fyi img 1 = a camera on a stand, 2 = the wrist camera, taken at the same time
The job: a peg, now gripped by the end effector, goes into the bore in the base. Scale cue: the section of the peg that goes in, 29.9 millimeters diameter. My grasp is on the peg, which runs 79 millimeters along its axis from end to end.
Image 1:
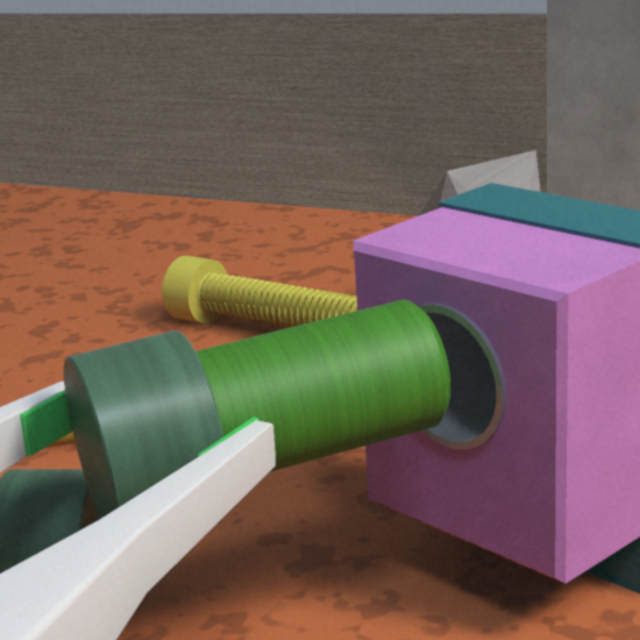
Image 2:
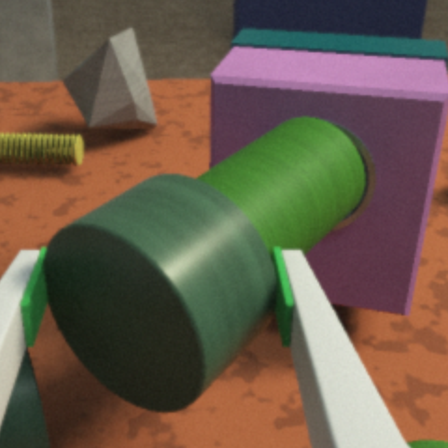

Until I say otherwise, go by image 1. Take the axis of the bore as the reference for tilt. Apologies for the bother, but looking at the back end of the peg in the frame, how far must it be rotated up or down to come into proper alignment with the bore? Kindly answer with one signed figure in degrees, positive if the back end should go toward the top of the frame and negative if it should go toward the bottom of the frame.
-10°

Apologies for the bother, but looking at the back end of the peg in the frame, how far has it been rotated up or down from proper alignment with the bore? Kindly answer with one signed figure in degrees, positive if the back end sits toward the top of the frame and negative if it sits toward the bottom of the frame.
+10°

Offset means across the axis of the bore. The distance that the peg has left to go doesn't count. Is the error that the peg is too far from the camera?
No

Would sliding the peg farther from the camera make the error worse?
No

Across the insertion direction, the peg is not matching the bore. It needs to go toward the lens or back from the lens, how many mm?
Back from the lens, 5 mm.

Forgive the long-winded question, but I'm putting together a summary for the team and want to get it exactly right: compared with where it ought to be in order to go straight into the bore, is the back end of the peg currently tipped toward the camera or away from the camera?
Away

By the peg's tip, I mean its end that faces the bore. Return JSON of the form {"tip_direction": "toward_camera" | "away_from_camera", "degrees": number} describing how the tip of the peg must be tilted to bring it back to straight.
{"tip_direction": "away_from_camera", "degrees": 20}

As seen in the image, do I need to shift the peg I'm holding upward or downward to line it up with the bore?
downward
